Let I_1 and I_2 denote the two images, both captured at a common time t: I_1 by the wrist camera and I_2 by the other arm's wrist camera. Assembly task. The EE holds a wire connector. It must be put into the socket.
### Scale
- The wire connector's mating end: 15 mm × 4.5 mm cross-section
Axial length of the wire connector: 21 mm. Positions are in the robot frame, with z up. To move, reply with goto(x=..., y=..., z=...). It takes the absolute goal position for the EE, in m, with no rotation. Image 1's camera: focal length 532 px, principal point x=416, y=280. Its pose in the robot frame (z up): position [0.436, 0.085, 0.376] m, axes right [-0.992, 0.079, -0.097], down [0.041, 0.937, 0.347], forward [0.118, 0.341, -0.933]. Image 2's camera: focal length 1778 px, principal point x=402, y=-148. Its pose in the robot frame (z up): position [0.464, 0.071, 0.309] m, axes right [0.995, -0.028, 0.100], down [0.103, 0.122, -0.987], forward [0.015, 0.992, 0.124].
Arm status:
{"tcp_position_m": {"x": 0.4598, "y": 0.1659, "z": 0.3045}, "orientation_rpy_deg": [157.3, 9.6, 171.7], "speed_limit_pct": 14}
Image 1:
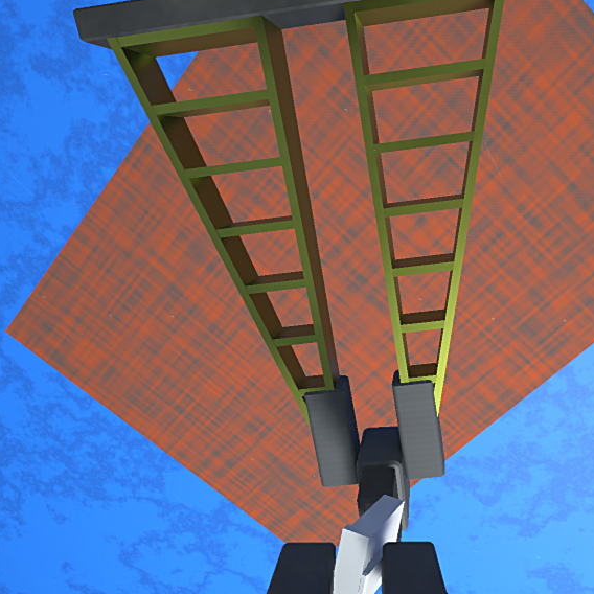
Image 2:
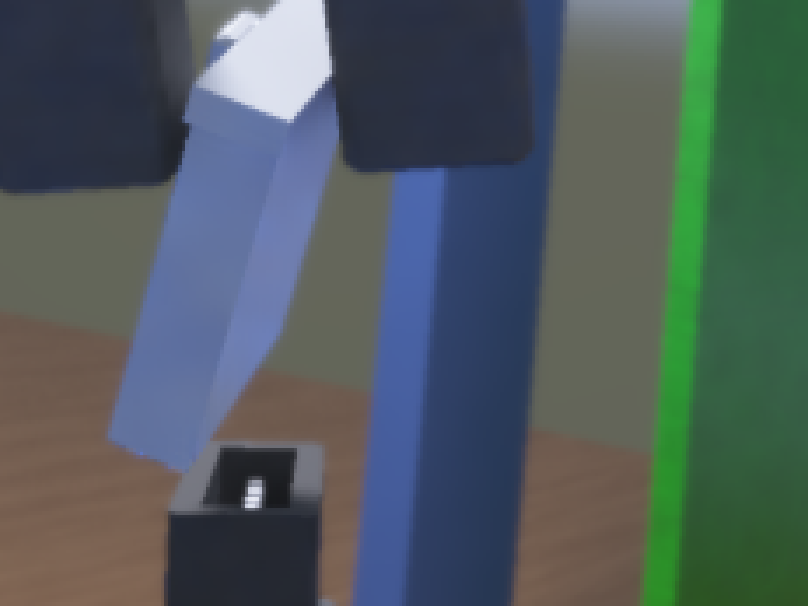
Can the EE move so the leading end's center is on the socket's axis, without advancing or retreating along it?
goto(x=0.4627, y=0.1710, z=0.3047)
